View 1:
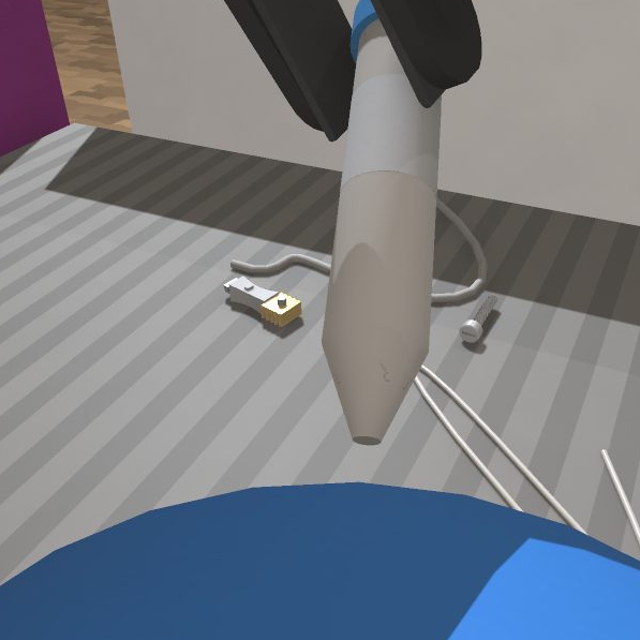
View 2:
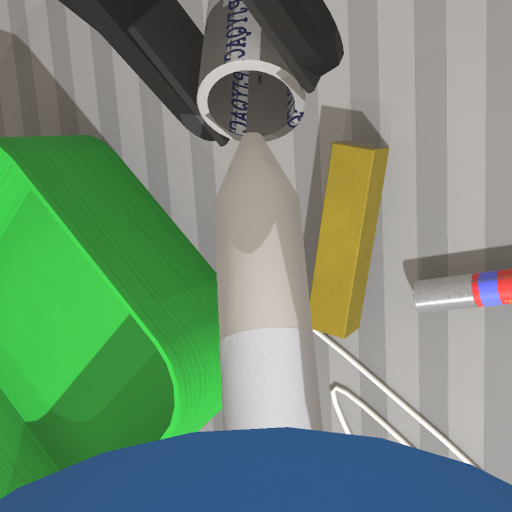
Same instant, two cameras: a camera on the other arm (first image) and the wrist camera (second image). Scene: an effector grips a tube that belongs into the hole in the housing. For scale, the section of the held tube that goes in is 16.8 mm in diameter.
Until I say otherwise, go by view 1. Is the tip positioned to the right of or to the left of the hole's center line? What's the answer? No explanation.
right

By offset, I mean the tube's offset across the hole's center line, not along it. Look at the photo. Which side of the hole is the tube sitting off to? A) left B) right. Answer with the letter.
B

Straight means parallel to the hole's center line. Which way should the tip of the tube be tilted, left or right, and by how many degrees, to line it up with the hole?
Right, 3 degrees

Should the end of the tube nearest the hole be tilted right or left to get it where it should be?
right

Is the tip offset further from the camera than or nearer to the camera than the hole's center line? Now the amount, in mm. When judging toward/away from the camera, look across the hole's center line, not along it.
1.7 mm further

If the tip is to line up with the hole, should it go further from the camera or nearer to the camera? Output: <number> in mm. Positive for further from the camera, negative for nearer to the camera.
-1.7

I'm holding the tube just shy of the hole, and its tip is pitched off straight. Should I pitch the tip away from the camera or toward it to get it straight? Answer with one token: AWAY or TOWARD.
AWAY

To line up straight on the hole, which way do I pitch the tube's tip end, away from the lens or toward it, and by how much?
Away from the lens, 12°
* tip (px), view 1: [366, 440]
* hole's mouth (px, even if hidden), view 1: [358, 492]
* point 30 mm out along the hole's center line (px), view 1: [364, 289]
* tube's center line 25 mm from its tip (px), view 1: [379, 291]
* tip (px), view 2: [252, 137]
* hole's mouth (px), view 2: [251, 105]
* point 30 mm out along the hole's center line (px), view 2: [245, 219]
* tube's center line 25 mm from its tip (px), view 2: [260, 249]
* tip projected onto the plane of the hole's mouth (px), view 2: [253, 112]
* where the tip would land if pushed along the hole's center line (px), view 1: [365, 493]
